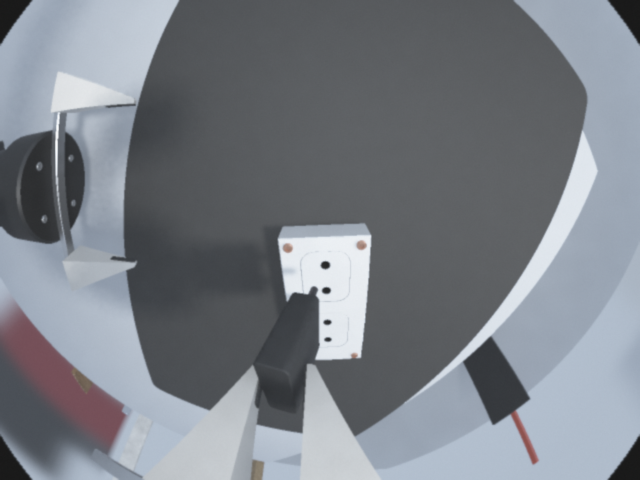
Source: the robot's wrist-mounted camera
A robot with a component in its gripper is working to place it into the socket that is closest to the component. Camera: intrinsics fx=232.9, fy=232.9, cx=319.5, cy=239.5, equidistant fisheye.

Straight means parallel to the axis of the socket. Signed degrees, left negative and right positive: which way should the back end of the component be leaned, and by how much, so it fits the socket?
+13.6°
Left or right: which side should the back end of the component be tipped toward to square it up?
Right
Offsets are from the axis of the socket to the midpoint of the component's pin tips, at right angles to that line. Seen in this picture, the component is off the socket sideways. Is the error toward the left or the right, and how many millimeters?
Toward the left, 6.5 mm
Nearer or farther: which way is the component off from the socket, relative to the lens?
Farther
